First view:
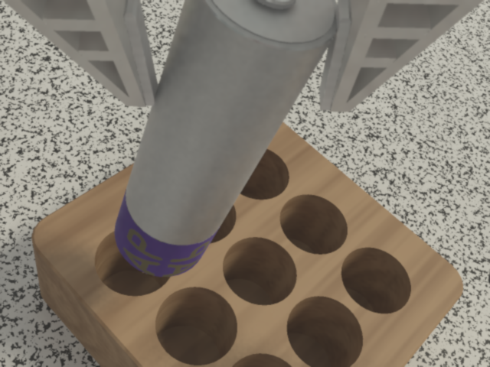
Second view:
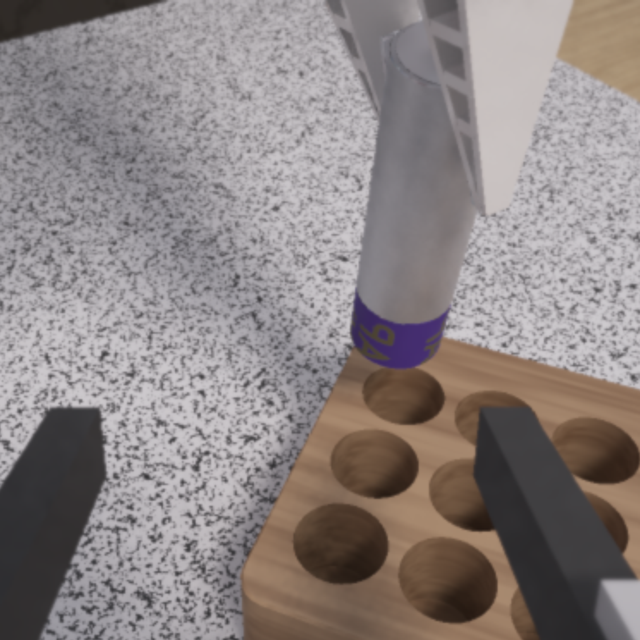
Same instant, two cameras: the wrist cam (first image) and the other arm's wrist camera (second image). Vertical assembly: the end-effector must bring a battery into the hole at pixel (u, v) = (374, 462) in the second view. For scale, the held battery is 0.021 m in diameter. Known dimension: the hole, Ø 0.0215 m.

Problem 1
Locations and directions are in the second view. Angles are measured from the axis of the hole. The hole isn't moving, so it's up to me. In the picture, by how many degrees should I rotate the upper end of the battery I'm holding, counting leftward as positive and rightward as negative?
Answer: 2°
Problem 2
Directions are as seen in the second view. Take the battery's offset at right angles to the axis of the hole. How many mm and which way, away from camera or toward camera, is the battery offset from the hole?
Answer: 15.3 mm away from the camera.
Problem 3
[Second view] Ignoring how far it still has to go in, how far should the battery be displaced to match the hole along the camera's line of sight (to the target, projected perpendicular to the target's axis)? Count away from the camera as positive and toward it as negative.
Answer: -15.3 mm
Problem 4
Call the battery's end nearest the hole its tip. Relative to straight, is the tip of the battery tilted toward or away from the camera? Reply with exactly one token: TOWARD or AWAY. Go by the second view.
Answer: AWAY
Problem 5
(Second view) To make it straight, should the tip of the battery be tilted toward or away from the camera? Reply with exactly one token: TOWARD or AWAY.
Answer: TOWARD
